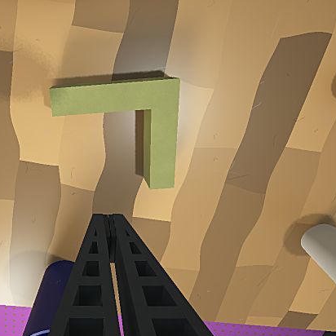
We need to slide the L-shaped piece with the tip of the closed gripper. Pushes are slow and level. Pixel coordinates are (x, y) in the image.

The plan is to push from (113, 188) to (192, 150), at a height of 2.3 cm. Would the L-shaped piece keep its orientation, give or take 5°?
No.
